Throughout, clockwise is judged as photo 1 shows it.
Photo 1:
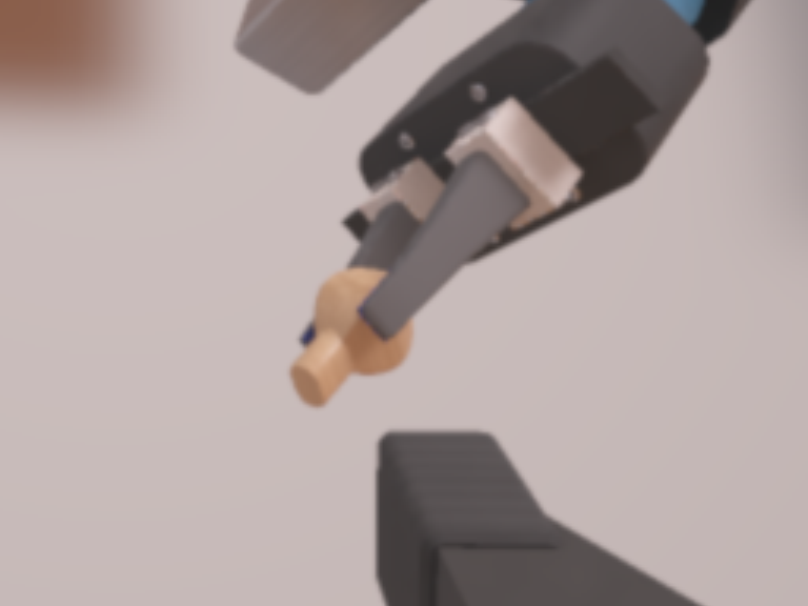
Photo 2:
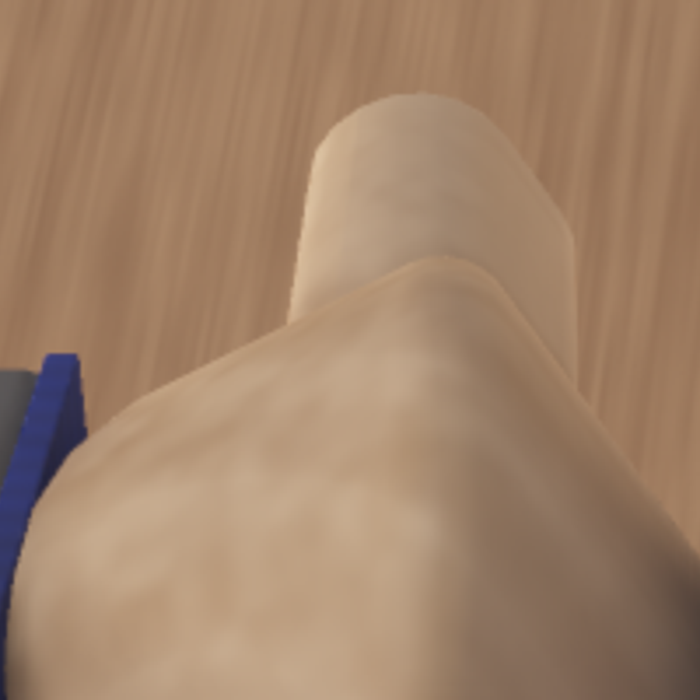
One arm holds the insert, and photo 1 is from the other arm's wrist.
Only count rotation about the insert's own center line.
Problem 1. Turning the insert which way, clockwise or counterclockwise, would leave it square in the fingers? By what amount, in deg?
Counterclockwise, 30°
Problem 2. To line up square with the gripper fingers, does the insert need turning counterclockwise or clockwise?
Counterclockwise
